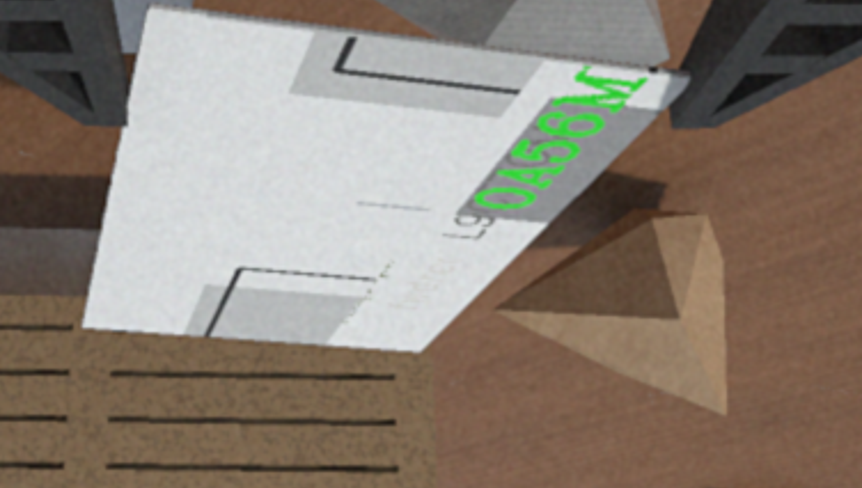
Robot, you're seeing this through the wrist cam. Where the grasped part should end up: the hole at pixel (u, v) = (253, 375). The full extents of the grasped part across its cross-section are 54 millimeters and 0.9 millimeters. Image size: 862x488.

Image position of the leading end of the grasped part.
(255, 337)
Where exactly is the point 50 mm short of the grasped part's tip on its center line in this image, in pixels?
(336, 203)
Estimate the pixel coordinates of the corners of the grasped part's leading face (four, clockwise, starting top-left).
(91, 322), (411, 346), (411, 351), (91, 328)
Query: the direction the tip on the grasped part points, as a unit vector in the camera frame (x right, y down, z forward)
[-0.22, 0.33, 0.92]
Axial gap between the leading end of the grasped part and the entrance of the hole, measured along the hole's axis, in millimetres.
42.4 mm
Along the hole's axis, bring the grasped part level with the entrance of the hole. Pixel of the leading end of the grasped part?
(250, 409)
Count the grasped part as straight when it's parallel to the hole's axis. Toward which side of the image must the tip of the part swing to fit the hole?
Right
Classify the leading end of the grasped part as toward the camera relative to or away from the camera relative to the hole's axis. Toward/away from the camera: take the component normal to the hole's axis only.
toward
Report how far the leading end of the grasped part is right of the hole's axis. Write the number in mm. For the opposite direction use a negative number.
-0.2
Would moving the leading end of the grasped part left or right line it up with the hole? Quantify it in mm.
right, 0.2 mm
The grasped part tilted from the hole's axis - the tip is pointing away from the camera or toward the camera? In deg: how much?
toward, 1°
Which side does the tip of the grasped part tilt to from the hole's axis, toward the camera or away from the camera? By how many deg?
toward, 1°
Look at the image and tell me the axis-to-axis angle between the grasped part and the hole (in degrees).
10°
